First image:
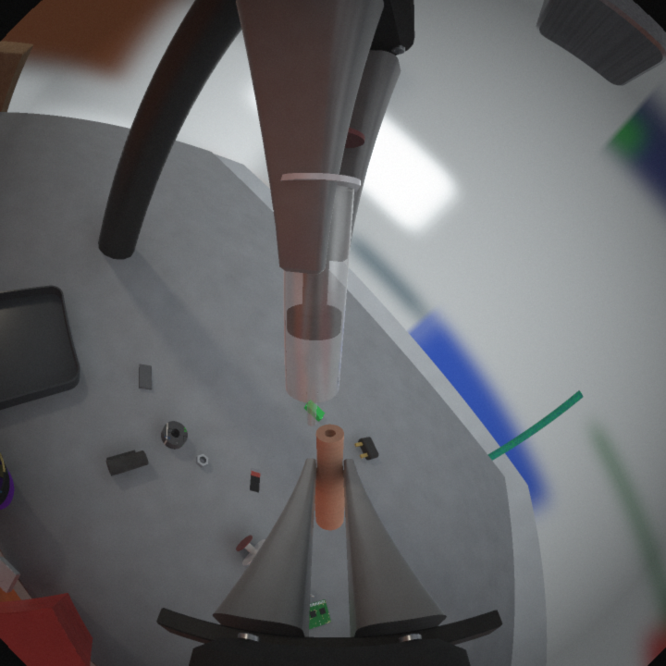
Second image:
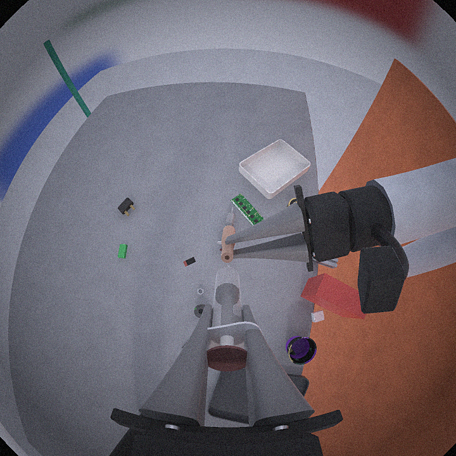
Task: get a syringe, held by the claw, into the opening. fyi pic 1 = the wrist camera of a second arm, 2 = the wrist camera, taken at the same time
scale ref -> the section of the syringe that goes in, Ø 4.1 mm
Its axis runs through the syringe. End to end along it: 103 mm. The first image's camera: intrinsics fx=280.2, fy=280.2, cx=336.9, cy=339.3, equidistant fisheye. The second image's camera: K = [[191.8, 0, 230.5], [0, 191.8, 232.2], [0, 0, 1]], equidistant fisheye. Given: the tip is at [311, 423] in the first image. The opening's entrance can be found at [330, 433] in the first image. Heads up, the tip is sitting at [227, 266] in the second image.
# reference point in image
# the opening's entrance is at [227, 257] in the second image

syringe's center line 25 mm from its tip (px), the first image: [312, 372]
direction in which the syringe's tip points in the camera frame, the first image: [-0.06, 0.90, 0.43]
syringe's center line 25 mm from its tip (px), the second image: [227, 280]
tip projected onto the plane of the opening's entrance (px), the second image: [227, 264]
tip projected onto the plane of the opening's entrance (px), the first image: [311, 430]
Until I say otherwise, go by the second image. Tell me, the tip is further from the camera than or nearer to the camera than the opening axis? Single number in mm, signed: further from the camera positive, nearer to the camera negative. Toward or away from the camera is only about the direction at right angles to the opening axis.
7.6
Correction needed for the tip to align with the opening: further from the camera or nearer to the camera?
nearer
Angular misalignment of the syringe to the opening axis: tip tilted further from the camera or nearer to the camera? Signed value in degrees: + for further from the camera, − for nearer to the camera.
3
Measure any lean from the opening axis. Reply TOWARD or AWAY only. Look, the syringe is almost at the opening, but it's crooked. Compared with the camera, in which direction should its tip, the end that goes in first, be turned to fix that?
TOWARD
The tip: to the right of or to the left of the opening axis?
right
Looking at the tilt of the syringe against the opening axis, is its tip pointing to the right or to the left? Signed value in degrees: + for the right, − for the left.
-1
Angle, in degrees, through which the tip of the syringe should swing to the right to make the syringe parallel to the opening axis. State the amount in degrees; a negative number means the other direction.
1
